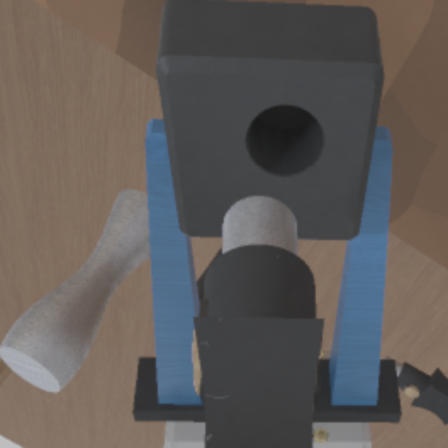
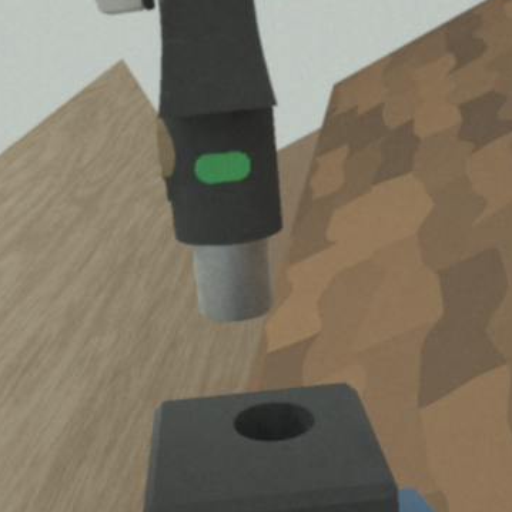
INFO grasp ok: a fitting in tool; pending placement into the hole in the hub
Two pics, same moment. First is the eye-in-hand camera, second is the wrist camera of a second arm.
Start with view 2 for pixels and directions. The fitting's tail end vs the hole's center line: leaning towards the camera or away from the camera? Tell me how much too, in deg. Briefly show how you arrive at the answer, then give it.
If it were straight, the fitting would be seen about 70° from end-on
It's seen about 70° from end-on
Its tail end leans 70 - 70 = 0°
Final answer: 0 degrees

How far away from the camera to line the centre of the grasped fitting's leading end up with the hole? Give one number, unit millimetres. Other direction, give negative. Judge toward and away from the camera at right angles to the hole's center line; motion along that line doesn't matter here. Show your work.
View 2: tip at (236, 309), hole at (274, 420)
View 1: tip at (260, 225), hole at (285, 142)
Let g be the gap along the axis, d the offset away from view 2's camera, and s the offset to the right in view 2
s ≈ -4.9 mm
In view 2 it looks 20.0 mm out along the axis: 0.88 g + 0.47 d + 0.01 s = 20.0
In view 1 it looks 13.0 mm out along the axis: 0.6 g - 0.8 d + 0.06 s = 13.0
Solving: g = 22.6 mm, d = 0.3 mm
Final answer: -0.3

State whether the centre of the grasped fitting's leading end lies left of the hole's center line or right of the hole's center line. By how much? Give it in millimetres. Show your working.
Tip at (236, 309), hole at (274, 420)
Gap along the axis ≈ 22.6 mm
Pushed straight in, it lands at (248, 422)
Its miss has a component of 26.1 px left
Scale that way ≈ 5.37 px/mm
Offset = 26.1 / 5.37 = 4.9 mm
Final answer: 4.9 mm left
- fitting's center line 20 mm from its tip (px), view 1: (260, 312)
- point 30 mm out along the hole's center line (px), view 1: (288, 258)
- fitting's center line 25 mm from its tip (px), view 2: (222, 169)
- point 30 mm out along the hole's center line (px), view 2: (260, 266)
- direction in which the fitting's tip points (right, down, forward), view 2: [0.10, 0.95, 0.31]
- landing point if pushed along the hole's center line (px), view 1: (260, 140)
